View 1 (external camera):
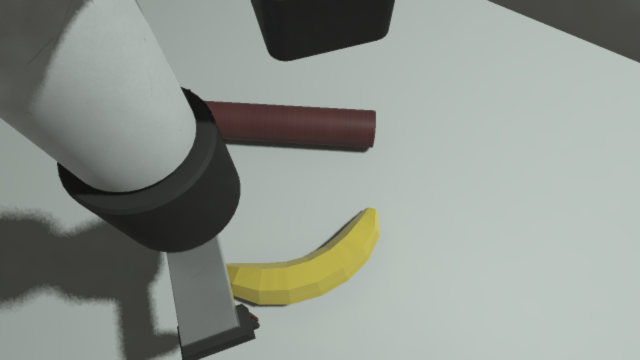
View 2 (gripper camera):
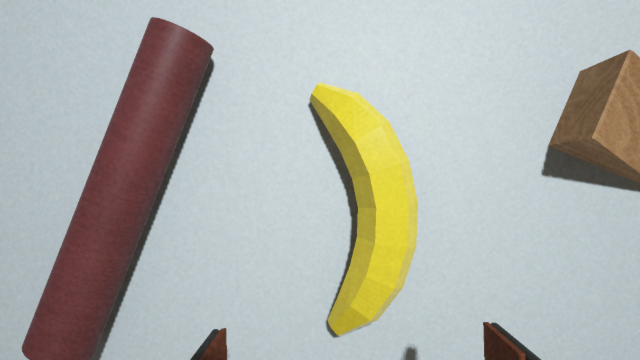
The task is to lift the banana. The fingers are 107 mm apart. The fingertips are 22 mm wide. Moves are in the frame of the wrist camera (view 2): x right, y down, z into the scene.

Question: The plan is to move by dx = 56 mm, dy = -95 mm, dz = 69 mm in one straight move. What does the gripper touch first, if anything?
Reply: The banana

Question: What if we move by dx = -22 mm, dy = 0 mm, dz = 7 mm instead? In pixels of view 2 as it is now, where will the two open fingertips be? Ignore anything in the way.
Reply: [181, 346] and [426, 340]

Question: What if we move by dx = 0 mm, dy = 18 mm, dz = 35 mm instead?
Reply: [243, 356] and [453, 352]

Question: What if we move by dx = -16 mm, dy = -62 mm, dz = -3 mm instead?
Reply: [185, 205] and [446, 198]

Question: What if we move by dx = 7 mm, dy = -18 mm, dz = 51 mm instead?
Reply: [262, 278] and [456, 273]

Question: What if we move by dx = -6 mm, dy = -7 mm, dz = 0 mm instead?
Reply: [211, 337] and [468, 331]

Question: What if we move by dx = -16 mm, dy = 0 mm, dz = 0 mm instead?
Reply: [189, 354] and [445, 348]
